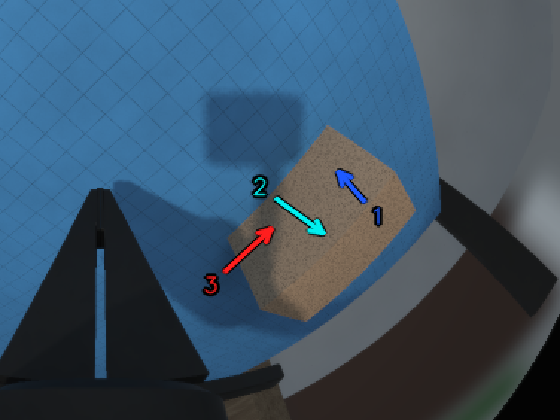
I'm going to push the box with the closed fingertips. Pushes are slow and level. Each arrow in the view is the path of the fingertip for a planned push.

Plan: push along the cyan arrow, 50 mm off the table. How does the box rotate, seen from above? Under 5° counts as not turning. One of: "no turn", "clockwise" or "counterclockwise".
no turn
